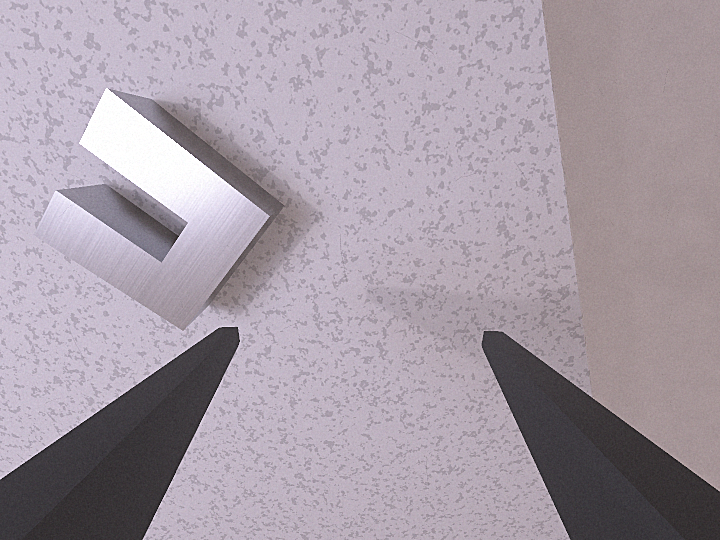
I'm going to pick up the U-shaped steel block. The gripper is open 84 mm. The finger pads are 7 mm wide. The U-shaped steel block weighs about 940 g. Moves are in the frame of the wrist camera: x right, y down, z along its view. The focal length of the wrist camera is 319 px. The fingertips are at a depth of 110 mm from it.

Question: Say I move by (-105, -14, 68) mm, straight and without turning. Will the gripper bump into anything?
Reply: Yes.

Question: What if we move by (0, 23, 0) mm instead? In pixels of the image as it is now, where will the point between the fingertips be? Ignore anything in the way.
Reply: (360, 402)

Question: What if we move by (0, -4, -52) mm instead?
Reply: (361, 373)

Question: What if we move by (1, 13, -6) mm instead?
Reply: (364, 378)

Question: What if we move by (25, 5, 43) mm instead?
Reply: (412, 327)

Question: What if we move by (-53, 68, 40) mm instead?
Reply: (248, 463)

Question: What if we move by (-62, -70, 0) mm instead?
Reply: (182, 131)

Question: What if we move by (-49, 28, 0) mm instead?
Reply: (217, 417)

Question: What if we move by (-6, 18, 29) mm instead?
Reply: (346, 364)
